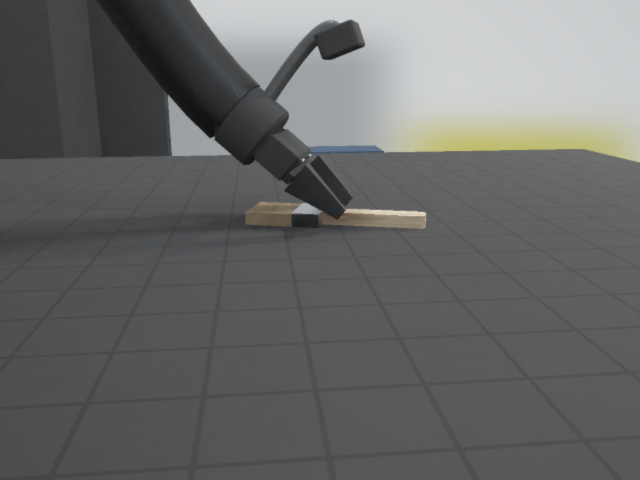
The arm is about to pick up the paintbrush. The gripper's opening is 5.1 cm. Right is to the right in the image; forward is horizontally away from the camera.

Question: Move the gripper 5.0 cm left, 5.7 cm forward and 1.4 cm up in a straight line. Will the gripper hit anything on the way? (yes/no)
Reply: no
